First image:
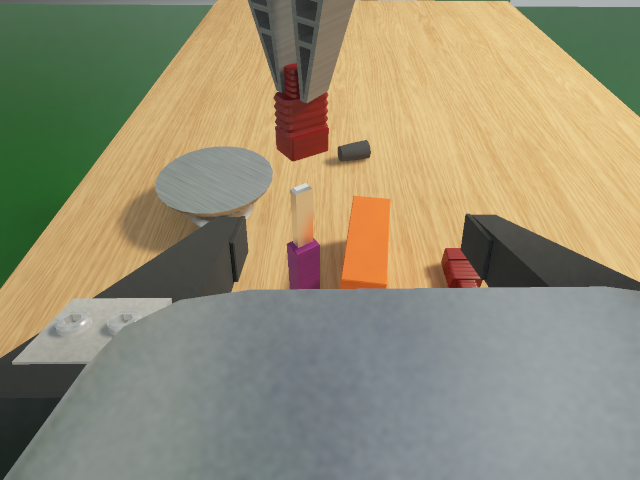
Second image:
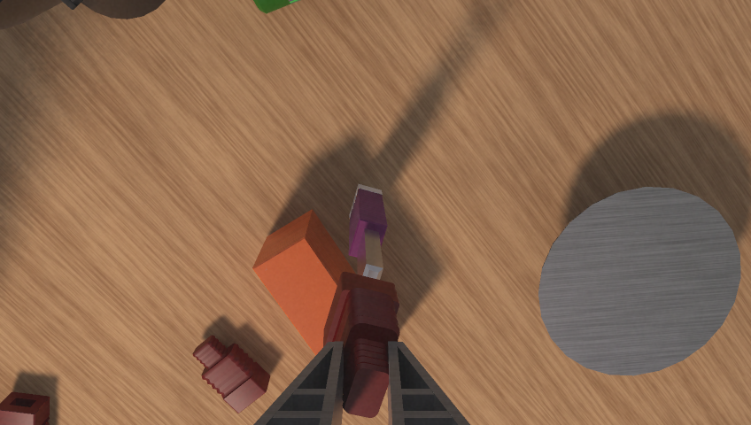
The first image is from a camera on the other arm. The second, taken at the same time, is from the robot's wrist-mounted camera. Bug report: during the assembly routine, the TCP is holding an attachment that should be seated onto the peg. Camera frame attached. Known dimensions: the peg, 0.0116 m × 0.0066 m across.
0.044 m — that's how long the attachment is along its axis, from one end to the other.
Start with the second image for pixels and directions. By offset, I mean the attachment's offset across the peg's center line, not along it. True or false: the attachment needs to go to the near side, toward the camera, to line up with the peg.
False
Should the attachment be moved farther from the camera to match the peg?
Yes
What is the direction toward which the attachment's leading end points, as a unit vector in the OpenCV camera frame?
[-0.07, -0.33, 0.94]
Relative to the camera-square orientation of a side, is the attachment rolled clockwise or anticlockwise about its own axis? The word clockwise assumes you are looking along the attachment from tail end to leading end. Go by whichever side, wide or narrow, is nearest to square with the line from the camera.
Clockwise
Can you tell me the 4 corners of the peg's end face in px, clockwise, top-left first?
[369, 270], [378, 272], [372, 293], [362, 290]
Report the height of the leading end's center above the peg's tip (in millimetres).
28.3
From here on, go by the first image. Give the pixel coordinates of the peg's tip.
[301, 186]
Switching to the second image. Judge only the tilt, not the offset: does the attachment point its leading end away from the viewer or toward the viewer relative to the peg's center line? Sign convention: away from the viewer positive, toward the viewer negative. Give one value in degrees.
-3.2
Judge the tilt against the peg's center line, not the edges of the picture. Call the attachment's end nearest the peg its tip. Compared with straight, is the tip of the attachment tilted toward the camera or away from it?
The tip is tilted 3.2° toward the camera.
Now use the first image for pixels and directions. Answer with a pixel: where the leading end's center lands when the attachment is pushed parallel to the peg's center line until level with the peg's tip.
[303, 192]
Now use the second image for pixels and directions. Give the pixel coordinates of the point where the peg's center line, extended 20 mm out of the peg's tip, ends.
[372, 305]
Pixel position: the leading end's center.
[358, 308]
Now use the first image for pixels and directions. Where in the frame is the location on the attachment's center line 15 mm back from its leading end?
[301, 123]
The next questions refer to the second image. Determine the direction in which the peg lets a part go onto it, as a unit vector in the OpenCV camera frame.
[-0.03, -0.28, 0.96]
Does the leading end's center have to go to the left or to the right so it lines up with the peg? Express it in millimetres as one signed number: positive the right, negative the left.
4.3
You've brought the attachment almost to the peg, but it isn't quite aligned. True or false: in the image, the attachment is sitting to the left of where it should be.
True
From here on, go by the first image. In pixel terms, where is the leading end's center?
[302, 149]
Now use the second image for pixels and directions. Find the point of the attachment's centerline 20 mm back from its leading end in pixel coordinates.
[362, 341]
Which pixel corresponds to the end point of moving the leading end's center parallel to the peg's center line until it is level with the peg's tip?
[358, 274]
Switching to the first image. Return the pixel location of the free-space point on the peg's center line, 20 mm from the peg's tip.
[300, 157]
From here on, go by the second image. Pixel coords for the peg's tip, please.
[370, 281]
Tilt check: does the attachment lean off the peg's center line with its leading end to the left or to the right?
Left
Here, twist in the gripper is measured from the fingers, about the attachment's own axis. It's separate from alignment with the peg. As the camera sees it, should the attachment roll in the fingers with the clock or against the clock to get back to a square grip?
against the clock
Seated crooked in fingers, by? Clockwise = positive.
+16.9°
